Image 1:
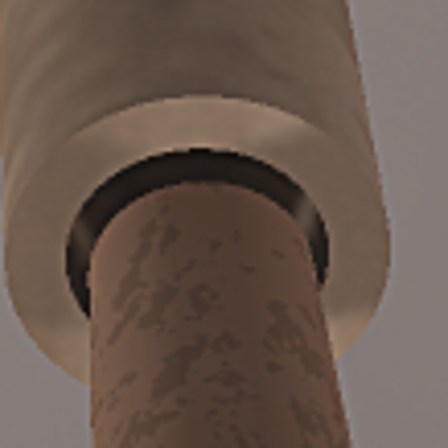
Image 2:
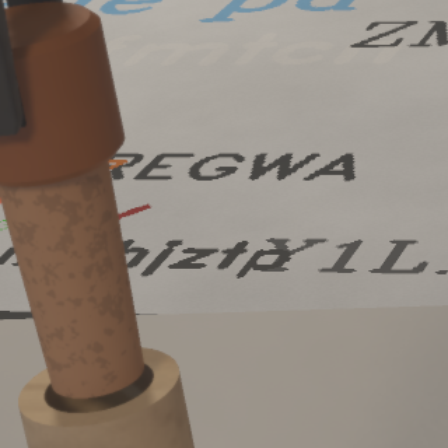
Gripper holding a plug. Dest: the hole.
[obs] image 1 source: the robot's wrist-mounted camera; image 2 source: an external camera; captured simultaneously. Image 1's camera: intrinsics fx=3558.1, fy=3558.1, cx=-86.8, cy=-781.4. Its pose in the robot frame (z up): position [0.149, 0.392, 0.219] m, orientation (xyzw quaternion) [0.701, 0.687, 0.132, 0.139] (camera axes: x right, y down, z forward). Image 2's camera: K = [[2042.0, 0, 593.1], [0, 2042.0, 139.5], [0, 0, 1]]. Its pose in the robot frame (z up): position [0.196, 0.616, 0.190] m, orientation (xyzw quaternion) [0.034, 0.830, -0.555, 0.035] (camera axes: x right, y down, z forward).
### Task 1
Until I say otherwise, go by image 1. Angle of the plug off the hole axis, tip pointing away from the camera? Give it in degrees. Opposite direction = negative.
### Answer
0

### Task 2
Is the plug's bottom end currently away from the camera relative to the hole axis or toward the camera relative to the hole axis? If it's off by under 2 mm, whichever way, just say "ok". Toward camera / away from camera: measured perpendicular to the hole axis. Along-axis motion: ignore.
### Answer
ok
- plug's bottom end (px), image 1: (201, 273)
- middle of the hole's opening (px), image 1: (197, 257)
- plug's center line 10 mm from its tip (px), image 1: (217, 416)
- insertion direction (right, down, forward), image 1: [0.01, -0.38, 0.93]
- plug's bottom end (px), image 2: (98, 374)
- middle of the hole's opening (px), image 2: (99, 385)
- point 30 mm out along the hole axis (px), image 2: (49, 153)
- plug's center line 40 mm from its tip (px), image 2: (27, 59)
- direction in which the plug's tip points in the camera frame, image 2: [0.10, 0.92, 0.39]
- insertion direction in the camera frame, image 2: [0.10, 0.92, 0.38]
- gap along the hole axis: 1 mm
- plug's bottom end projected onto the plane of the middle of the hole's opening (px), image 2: (100, 385)
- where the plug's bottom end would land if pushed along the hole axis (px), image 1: (199, 254)

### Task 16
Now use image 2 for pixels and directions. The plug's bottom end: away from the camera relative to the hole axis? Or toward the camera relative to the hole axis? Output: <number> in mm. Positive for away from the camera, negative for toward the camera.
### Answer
0

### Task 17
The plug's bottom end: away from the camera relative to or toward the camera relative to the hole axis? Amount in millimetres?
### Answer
0 mm
